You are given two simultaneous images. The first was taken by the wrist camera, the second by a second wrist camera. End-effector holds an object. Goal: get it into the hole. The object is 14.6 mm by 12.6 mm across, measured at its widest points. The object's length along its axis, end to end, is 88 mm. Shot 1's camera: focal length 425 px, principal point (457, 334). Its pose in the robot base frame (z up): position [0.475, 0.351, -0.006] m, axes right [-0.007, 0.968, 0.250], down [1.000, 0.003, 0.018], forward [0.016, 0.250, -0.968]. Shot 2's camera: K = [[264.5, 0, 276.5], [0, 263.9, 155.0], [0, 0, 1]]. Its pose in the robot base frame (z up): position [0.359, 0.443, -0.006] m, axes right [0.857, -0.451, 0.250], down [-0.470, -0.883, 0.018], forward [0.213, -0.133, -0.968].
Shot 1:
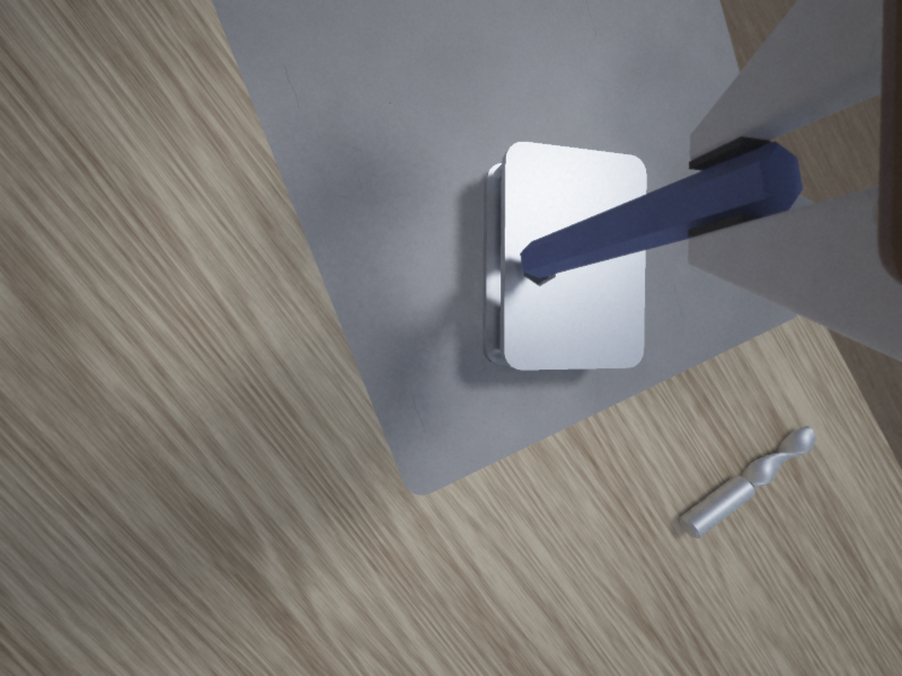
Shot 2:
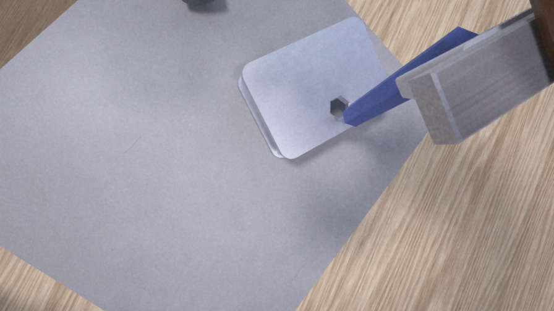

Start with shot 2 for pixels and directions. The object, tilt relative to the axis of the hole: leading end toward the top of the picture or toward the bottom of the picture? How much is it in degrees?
9° down

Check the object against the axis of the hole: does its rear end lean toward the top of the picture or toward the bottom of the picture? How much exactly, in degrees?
9° up

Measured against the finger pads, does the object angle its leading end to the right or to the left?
Right

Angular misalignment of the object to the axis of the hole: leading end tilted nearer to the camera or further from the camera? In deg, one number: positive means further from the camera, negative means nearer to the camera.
+5

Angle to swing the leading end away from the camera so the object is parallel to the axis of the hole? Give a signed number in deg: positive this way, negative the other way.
-5

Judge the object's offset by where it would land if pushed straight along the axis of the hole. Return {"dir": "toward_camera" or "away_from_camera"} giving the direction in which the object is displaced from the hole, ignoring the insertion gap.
{"dir": "away_from_camera"}

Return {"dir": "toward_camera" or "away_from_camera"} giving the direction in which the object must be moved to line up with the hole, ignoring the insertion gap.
{"dir": "toward_camera"}

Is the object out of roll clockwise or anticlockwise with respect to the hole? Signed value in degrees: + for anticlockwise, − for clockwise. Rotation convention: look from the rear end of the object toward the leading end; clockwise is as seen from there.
+14

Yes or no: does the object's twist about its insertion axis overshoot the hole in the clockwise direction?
No
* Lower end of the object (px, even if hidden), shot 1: (534, 260)
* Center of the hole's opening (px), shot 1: (539, 266)
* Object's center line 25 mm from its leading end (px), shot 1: (576, 245)
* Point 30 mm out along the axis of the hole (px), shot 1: (577, 254)
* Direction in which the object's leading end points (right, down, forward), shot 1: [-0.41, 0.03, 0.91]
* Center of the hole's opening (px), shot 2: (339, 107)
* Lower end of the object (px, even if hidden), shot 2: (352, 116)
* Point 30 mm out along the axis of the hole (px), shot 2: (365, 99)
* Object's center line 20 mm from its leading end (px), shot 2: (366, 107)
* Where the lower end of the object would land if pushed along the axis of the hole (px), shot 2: (343, 118)
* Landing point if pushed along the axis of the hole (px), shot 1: (522, 264)
